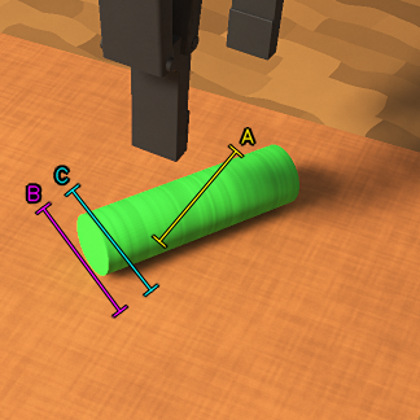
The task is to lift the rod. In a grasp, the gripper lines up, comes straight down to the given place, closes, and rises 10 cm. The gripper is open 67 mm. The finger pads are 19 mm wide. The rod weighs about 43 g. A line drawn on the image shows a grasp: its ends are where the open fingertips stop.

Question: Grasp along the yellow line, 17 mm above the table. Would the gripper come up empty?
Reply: Yes.
